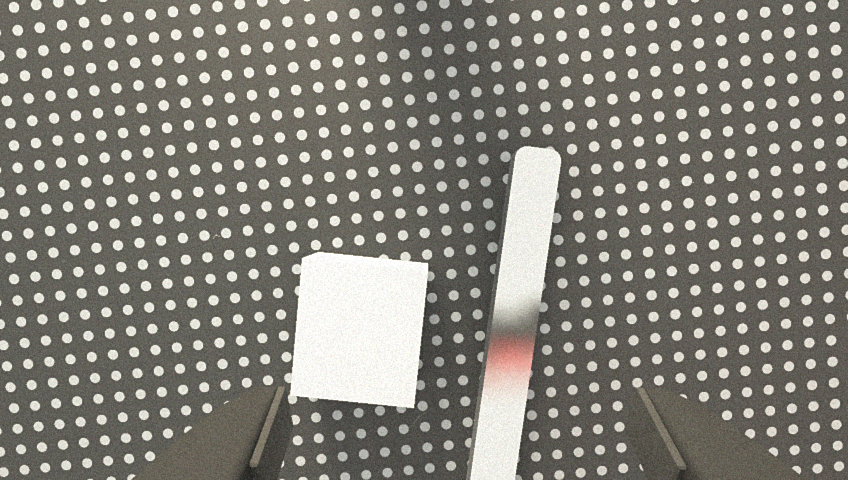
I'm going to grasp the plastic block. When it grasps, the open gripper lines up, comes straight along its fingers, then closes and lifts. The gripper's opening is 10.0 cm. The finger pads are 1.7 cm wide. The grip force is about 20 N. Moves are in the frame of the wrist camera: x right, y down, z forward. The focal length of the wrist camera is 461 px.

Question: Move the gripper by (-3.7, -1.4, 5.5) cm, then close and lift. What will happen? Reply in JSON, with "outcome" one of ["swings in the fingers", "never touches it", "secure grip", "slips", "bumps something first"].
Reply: {"outcome": "secure grip"}
